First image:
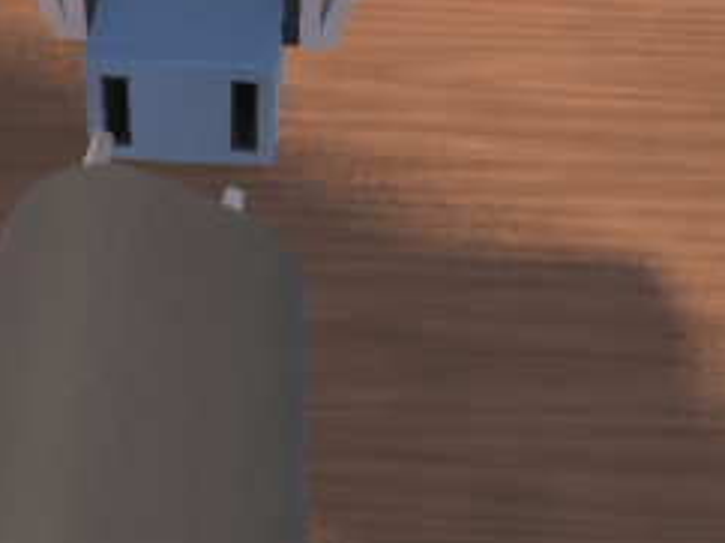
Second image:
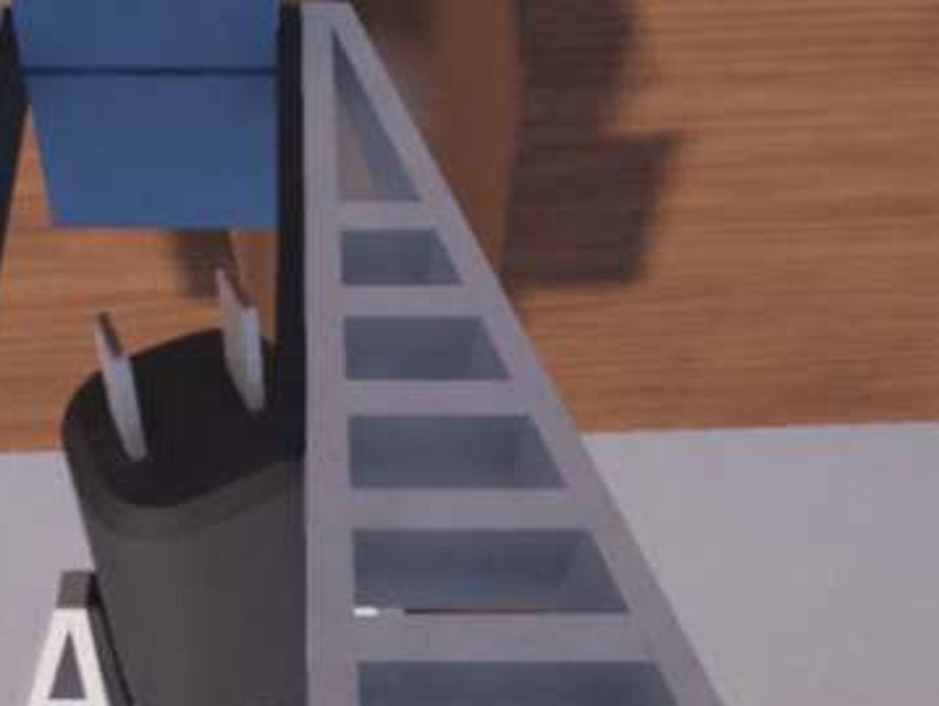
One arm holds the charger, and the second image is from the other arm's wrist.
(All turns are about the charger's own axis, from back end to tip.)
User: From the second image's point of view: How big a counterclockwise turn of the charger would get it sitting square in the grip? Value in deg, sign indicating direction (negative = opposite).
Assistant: -24
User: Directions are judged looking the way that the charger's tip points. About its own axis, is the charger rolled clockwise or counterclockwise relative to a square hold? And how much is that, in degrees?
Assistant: 24 degrees clockwise
